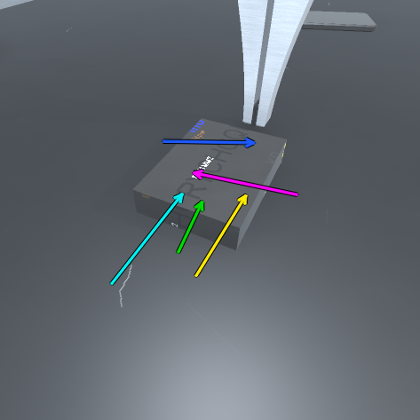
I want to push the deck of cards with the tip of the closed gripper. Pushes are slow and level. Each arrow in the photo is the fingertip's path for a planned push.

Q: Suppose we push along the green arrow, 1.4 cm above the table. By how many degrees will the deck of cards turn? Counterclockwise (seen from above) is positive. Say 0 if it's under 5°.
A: 0
